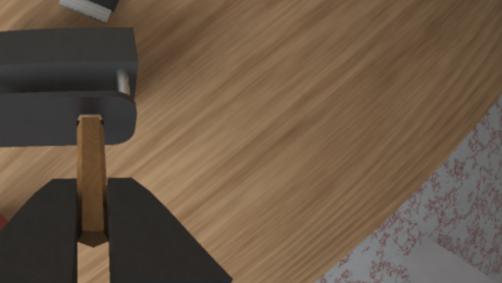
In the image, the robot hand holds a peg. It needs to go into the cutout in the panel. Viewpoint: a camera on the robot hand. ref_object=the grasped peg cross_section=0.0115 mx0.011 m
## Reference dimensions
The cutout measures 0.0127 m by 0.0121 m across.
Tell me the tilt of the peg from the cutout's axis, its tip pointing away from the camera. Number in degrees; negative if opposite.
8

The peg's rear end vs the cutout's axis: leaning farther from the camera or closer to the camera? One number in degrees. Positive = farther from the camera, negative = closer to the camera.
-8

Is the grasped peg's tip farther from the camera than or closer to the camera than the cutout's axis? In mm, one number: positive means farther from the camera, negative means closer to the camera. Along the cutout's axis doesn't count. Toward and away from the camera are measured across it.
0.1

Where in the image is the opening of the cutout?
[89, 121]

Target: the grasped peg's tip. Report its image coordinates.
[90, 124]

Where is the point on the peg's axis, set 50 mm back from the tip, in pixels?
[92, 218]

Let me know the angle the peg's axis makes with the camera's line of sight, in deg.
41°

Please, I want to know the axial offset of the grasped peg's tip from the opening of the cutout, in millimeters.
2.0 mm

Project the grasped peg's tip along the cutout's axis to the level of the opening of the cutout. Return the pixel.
[90, 121]

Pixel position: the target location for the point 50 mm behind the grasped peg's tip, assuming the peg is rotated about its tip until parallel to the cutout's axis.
[92, 228]
